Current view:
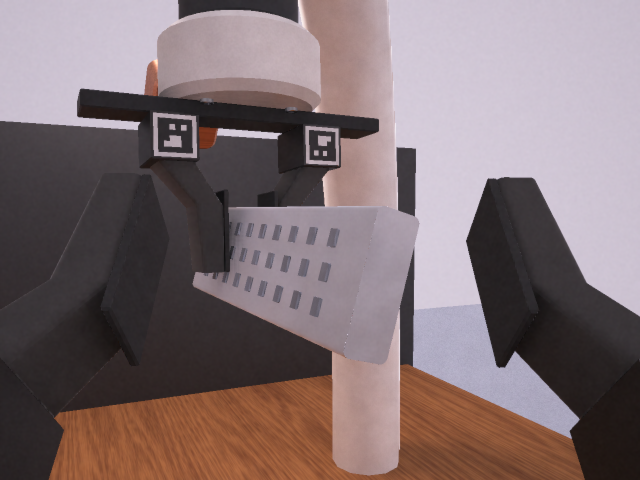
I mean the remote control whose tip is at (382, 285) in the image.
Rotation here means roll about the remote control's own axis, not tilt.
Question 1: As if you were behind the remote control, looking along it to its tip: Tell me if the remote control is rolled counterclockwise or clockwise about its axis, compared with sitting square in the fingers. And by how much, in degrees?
counterclockwise, 16°

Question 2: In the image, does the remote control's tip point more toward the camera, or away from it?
toward
